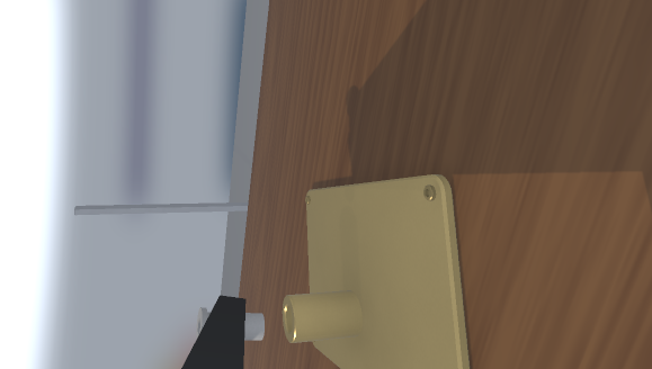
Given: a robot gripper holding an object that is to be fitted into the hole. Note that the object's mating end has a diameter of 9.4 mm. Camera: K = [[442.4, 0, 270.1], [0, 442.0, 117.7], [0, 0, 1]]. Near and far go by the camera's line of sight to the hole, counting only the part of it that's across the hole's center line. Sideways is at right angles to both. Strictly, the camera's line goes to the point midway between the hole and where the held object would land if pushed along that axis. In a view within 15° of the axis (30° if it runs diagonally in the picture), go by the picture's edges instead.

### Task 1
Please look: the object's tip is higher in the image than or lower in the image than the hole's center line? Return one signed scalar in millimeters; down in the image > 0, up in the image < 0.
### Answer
1.9

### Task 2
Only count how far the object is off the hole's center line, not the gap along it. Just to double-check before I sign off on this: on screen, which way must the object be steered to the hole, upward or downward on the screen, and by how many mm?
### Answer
Upward, 1.9 mm

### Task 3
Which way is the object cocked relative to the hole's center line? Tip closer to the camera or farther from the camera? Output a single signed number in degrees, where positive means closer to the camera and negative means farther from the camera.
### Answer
-3.0

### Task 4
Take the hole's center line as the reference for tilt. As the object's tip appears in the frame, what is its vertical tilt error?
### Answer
Tip tilted down

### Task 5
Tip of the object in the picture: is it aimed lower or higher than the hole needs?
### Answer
lower

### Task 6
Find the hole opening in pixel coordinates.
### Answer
(288, 318)

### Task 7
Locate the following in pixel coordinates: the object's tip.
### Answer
(261, 326)

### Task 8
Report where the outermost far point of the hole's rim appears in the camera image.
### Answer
(284, 319)

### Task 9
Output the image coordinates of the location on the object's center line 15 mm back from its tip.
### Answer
(222, 326)

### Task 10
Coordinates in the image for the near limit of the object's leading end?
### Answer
(264, 326)

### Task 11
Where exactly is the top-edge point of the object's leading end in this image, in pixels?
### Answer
(261, 313)

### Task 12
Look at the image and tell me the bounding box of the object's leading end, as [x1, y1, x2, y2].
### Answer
[258, 313, 264, 340]

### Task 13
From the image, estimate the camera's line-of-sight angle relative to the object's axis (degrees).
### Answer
74.1

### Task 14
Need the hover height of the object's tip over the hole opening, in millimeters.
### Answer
11.7

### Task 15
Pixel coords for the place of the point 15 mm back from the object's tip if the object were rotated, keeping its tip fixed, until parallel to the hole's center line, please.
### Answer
(222, 330)

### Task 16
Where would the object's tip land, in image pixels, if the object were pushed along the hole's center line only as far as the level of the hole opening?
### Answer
(290, 323)

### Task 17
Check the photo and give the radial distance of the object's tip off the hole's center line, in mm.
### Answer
3.4
